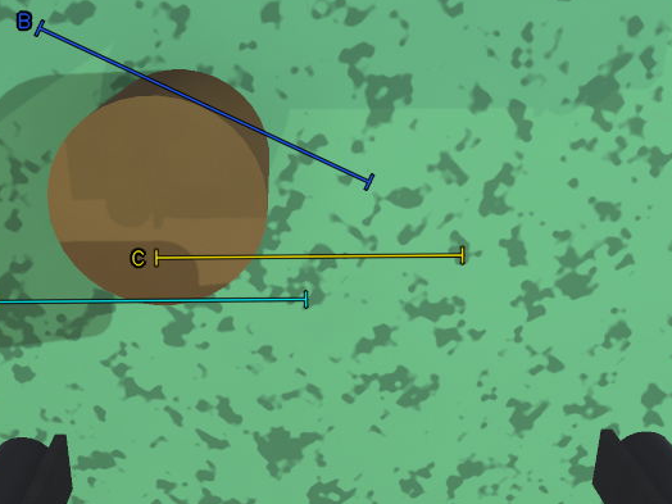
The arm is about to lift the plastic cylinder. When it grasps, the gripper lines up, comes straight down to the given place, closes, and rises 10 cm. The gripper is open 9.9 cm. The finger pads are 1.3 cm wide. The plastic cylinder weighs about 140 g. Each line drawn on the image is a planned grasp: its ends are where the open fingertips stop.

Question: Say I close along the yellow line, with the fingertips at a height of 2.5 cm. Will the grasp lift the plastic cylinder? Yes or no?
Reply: No
